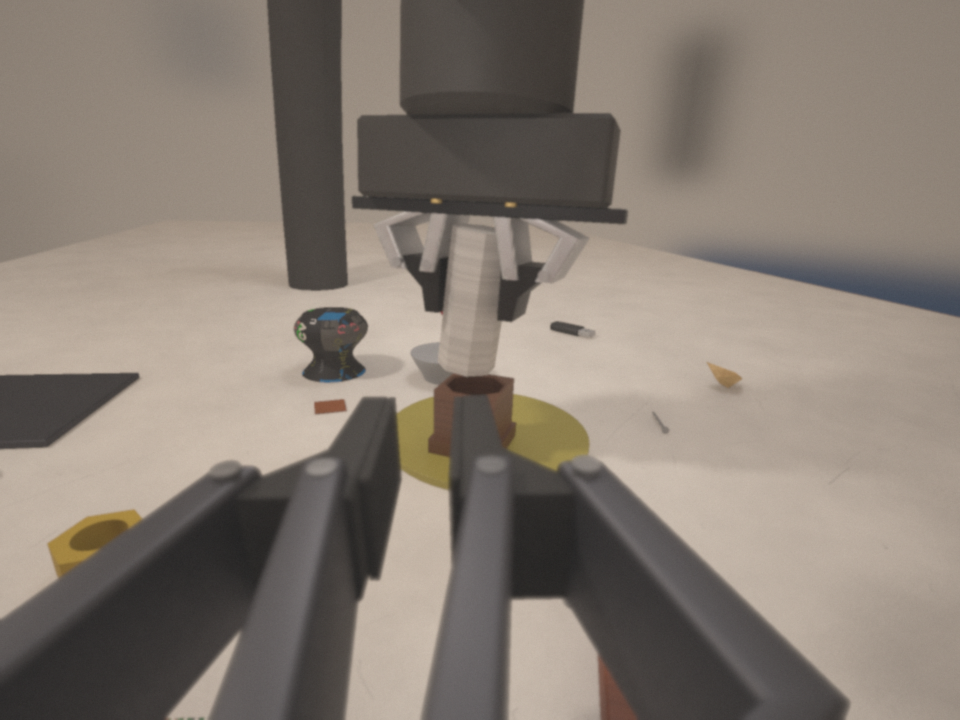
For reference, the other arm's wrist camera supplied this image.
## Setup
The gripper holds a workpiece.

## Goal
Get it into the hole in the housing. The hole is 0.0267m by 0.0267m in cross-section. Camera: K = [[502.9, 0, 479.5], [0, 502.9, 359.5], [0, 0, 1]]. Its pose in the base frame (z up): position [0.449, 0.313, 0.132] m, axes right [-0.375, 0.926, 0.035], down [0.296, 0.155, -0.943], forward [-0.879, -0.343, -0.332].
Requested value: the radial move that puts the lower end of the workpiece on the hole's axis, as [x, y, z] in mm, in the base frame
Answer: [-0.2, 5.2, 0.0]

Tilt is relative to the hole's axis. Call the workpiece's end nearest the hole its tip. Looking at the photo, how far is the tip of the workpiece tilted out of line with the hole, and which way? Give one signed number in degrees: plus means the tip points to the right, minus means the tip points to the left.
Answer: -6°

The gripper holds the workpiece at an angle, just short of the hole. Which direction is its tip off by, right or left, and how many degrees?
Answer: Left, 6 degrees

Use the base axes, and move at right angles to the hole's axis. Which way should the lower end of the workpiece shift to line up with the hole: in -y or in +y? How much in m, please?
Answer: +y, 0.0052 m

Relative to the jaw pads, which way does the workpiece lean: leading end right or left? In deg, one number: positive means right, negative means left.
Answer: -6

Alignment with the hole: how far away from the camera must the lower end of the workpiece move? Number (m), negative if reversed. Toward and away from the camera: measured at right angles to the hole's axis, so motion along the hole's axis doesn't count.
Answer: -0.0018

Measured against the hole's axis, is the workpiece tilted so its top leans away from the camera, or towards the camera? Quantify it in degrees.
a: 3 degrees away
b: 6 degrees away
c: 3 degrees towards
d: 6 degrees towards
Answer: c

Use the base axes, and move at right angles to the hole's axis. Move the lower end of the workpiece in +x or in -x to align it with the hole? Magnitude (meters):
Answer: -x, 0.0002 m

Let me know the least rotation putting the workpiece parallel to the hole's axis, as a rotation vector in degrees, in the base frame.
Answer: [6, 0, 0]
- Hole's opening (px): (475, 383)
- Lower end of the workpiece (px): (466, 364)
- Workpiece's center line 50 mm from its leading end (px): (479, 264)
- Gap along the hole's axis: 0.0093 m
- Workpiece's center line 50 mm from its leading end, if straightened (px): (469, 263)
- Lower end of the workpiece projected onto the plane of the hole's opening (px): (465, 381)
